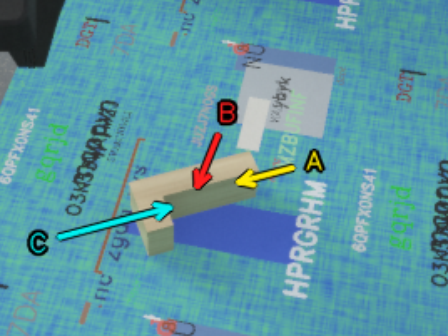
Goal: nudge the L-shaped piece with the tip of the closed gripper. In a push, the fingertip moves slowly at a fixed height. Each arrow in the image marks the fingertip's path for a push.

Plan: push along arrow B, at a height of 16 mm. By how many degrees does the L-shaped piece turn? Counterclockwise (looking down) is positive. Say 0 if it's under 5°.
-18
